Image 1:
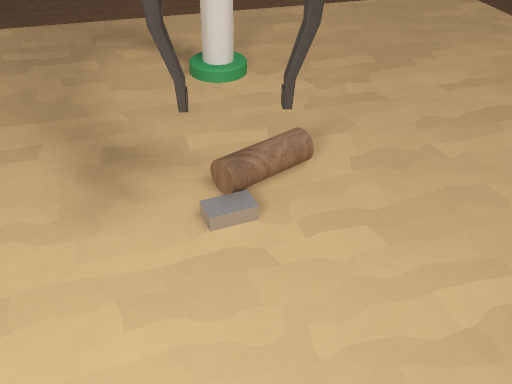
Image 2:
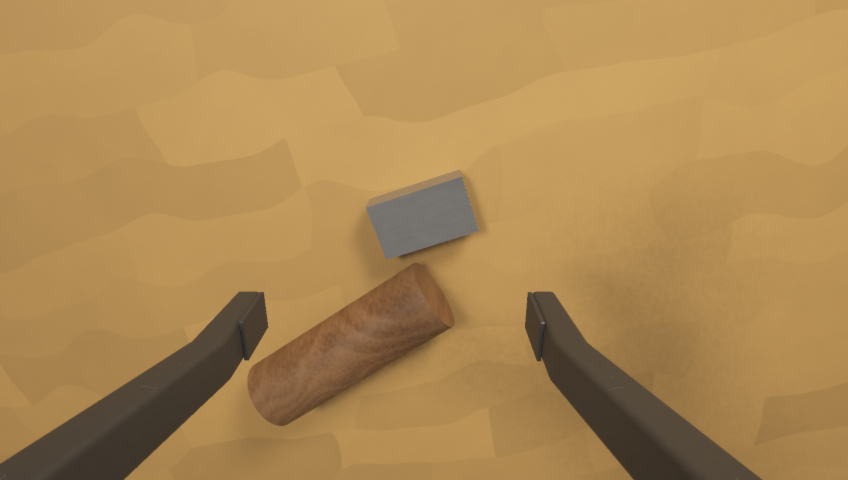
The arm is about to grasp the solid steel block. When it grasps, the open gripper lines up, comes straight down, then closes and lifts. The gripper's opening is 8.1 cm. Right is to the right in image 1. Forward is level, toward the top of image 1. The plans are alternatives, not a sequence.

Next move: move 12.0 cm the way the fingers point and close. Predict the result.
It's held firmly, and lifts cleanly.

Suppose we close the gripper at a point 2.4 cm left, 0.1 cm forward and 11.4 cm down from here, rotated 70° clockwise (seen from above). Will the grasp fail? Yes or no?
No

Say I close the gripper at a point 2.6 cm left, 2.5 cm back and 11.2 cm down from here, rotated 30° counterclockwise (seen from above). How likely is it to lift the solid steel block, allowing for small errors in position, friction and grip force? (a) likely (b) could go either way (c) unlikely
c
